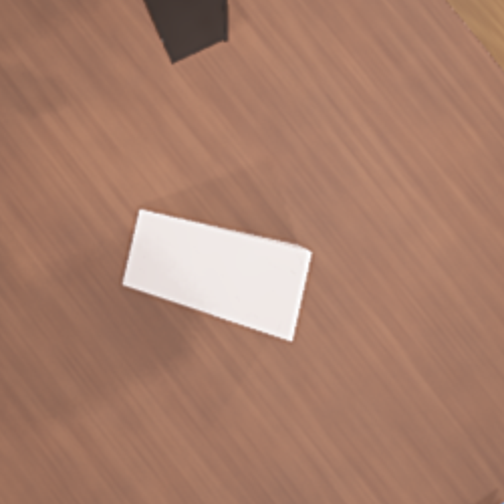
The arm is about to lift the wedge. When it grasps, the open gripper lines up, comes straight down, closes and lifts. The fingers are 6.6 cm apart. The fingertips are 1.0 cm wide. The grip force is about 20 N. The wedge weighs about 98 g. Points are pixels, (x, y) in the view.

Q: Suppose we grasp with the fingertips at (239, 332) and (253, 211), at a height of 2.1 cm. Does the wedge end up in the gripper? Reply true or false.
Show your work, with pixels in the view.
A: Way in: clear.
The fingers overlap it by 1.9 cm from their tips.
Width at the pads: 4.4 cm
Once gripped, the pads press on it about 5° from head-on.
Weight: about 98 g
Center of mass: (234, 273), 0.7 cm horizontally from the middle of where it's gripped
The pads can hold that.
Answer: true
